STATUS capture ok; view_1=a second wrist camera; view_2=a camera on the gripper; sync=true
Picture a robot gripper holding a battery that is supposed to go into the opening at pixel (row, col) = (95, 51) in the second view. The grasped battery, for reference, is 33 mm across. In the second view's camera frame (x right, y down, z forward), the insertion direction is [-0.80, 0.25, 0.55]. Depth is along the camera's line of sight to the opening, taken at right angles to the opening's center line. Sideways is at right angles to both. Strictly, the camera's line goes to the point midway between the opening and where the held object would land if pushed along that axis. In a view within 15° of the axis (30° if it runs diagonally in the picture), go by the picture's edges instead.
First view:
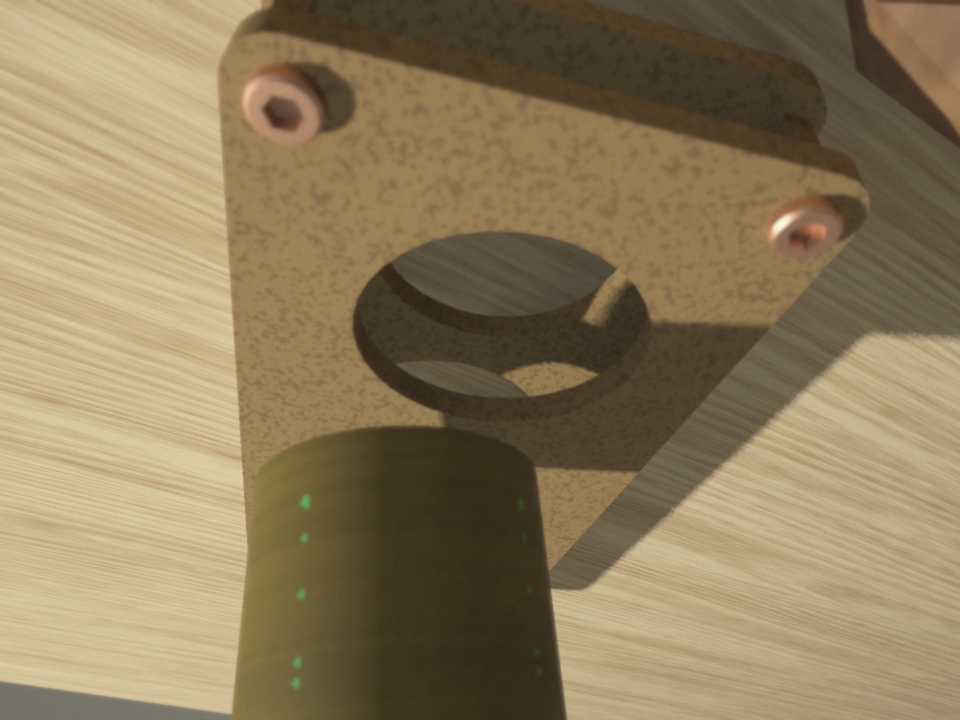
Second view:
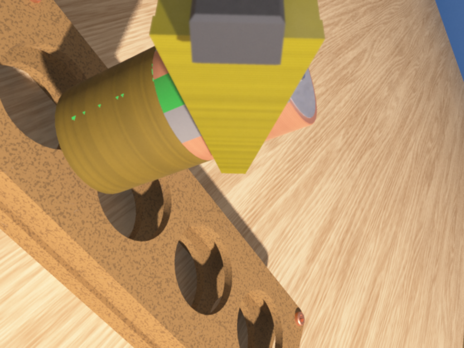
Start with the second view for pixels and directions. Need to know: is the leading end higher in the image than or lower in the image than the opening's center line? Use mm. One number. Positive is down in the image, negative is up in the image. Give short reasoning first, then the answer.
Leading end at (98, 139), opening at (51, 95)
Gap along the axis ≈ 11.7 mm
Pushed straight in, it lands at (73, 150)
Its miss has a component of 59.2 px down in the image
Scale that way ≈ 3.43 px/mm
Offset = 59.2 / 3.43 = 17.3 mm
Answer: +17.3
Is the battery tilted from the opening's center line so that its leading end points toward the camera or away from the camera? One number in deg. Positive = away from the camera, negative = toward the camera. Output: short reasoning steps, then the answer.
Leading end at (98, 139)
20 mm back along its center line: (153, 116)
If it were straight, that would be at (147, 118)
The difference has a component of 7.2 px away from the camera
At about 2.38 px/mm, that's 7.2 / 2.38 = 3.0 mm
Its rear end leans asin(3.0 / 20) = 9° that way, so its leading end points toward the camera
Answer: -9
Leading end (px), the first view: (399, 484)
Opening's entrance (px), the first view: (500, 342)
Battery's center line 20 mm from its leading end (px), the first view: (401, 664)
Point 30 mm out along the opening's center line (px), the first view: (492, 606)
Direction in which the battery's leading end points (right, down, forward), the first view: [-0.08, -0.85, 0.52]
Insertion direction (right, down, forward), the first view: [0.04, -0.80, 0.60]
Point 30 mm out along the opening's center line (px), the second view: (118, 57)
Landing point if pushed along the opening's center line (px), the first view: (409, 403)
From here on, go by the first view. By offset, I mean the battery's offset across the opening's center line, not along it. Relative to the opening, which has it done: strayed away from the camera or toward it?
away
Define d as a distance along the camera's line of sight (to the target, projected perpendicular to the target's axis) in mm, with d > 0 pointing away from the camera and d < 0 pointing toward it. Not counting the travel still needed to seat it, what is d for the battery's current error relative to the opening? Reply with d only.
14.2
